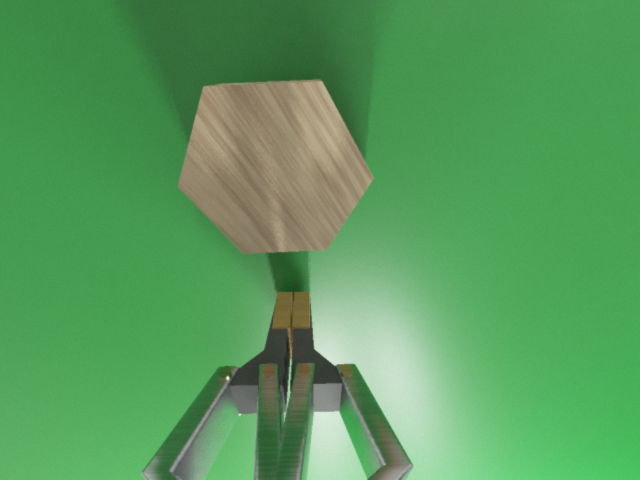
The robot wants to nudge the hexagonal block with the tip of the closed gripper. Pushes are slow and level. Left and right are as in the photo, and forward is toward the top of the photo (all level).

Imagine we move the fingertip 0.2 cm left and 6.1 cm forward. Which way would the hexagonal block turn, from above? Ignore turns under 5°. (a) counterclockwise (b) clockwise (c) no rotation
c
